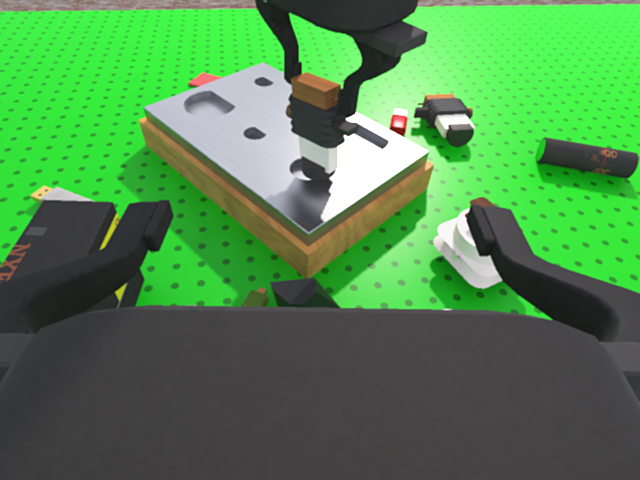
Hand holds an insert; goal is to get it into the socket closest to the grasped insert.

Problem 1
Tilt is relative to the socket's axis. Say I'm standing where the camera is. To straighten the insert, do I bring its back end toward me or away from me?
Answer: Toward
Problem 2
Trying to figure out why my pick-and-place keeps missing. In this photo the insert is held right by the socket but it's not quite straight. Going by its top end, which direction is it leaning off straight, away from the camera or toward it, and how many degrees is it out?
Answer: Away from the camera, 4.2°
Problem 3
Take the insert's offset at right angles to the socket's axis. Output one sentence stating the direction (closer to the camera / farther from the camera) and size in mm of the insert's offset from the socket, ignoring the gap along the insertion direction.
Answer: The insert is 6 mm closer to the camera.
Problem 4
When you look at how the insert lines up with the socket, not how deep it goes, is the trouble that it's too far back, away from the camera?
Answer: No
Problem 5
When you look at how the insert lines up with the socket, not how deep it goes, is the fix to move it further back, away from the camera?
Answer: Yes
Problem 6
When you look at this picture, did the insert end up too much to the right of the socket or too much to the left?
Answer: right
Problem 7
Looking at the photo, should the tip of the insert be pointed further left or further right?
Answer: It should be pointed further left.
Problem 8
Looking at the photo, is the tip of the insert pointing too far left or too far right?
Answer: It's pointing too far right.
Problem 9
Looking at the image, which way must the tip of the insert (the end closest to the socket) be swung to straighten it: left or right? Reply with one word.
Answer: left
